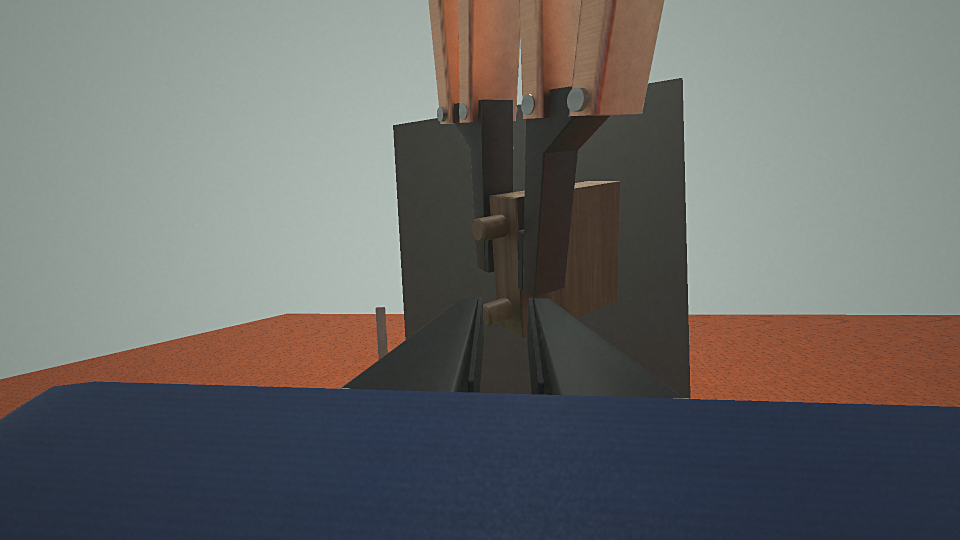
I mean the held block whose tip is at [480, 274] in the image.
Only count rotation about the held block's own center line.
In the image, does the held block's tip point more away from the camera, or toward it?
toward

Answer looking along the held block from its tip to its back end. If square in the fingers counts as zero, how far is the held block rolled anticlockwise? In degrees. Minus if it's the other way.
5
